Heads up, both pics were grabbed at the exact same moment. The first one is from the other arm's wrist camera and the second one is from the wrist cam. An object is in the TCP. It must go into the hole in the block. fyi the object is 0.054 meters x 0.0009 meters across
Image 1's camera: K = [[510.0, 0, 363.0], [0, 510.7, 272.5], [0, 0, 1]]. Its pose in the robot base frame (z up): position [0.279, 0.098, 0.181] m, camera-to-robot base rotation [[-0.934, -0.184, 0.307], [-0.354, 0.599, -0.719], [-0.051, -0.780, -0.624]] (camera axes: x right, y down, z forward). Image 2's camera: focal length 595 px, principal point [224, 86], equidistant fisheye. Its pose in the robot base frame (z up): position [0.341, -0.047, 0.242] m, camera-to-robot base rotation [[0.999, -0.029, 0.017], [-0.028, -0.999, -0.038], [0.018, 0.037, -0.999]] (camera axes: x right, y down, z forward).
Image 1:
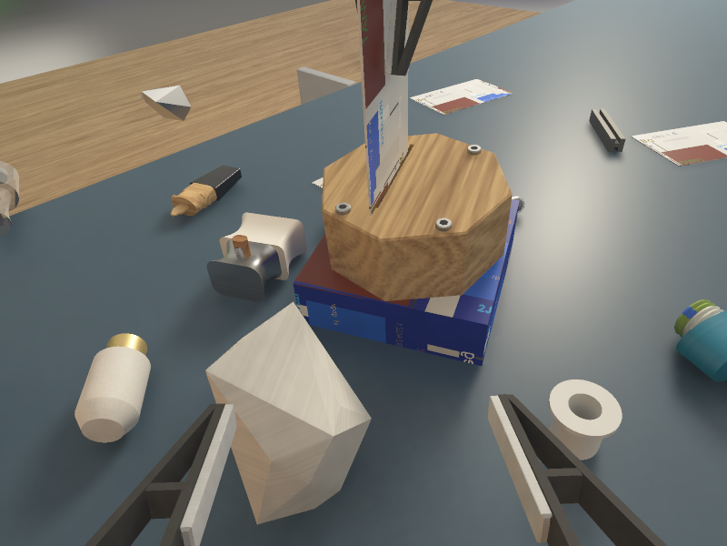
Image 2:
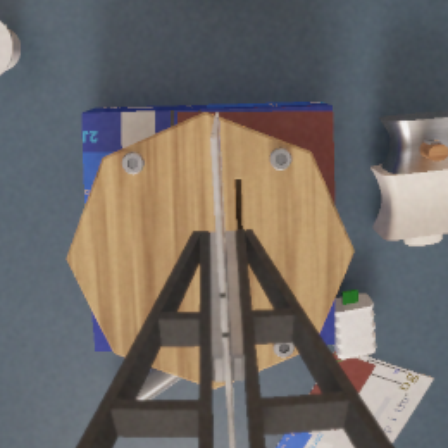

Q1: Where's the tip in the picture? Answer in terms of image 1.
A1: [390, 180]
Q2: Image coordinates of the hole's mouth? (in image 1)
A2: [394, 173]
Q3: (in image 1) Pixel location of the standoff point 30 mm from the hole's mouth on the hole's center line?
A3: [392, 114]
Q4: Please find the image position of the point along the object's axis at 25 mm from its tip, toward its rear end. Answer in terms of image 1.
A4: [389, 125]
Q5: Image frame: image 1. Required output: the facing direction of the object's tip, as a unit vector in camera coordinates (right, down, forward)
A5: [0.06, 0.75, 0.66]
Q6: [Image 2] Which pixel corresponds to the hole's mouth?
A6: [240, 266]
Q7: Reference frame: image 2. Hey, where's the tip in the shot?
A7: [222, 205]
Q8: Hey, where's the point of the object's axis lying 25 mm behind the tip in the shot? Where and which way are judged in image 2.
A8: [222, 225]
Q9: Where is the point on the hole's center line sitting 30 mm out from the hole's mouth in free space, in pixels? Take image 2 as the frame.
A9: [245, 295]
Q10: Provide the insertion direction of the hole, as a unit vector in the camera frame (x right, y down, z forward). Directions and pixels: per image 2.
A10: [-0.02, 0.05, 1.00]
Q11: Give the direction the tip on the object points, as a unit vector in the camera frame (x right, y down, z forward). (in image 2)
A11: [-0.01, 0.00, 1.00]
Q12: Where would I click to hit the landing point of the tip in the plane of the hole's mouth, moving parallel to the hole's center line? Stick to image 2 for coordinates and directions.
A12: [222, 200]
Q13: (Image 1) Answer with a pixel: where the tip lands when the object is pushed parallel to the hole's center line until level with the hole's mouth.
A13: [391, 200]
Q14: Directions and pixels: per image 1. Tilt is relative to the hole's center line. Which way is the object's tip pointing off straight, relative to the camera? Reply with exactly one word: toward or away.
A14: toward
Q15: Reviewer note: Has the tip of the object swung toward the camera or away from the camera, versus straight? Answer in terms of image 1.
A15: The tip has swung 2° toward the camera.
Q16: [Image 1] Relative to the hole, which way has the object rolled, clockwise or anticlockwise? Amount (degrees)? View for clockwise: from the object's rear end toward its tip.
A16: 2° anticlockwise
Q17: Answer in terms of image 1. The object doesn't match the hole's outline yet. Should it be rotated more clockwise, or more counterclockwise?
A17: It should be rotated more clockwise.
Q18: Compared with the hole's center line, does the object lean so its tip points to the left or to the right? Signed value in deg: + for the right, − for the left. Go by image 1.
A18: -1
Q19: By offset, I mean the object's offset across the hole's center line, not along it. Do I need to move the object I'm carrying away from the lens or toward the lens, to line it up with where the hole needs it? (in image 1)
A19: I need to move it away from the lens.
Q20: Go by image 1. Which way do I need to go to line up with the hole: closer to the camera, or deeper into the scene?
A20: Deeper into the scene.
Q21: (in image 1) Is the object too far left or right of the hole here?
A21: left
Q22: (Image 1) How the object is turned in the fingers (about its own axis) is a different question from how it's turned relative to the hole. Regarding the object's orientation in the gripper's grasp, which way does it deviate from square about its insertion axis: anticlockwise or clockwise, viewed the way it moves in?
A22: Anticlockwise
